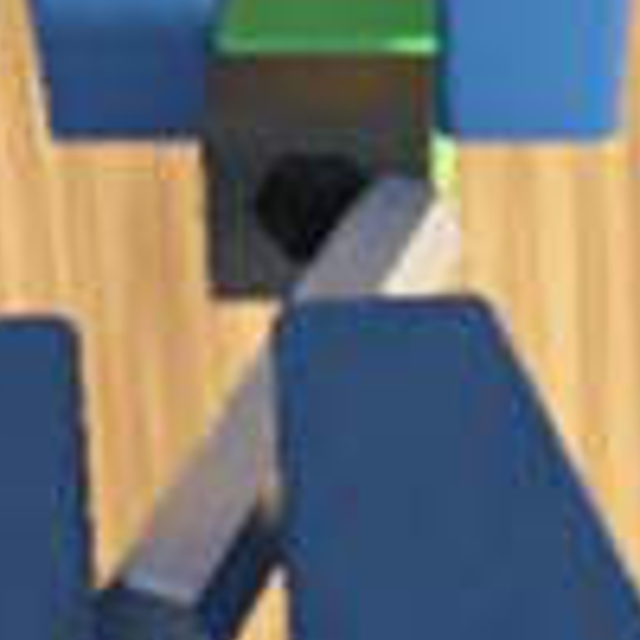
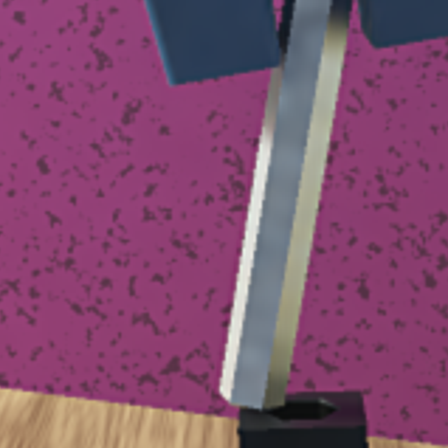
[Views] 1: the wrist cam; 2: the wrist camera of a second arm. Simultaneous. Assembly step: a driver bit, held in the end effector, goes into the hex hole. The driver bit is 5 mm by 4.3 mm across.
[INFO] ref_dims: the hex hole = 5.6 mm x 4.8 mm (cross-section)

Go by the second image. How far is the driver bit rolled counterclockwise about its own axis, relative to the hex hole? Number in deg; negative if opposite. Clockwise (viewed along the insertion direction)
-11
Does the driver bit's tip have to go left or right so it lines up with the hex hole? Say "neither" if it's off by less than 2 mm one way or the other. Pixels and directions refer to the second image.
Right
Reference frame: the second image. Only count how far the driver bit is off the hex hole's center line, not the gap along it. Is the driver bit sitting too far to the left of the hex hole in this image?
Yes
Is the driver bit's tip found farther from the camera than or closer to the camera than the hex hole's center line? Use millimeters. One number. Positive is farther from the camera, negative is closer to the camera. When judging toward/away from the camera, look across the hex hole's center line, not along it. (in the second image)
0.5
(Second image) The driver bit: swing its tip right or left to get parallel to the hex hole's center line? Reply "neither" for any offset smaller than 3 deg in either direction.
Right
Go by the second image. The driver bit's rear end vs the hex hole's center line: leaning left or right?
Right
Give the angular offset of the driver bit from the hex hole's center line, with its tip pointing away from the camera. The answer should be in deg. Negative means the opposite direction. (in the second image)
0
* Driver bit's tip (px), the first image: (408, 225)
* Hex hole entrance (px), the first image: (316, 209)
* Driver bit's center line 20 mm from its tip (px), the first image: (273, 445)
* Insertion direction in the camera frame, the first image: [0.18, -0.30, 0.94]
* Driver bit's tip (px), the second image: (250, 401)
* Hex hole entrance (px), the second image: (301, 409)
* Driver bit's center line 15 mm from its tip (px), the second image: (283, 209)
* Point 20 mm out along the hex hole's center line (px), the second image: (291, 145)
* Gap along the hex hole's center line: 0.6 mm
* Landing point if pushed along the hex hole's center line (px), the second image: (251, 409)
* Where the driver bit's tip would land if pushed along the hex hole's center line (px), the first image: (409, 219)
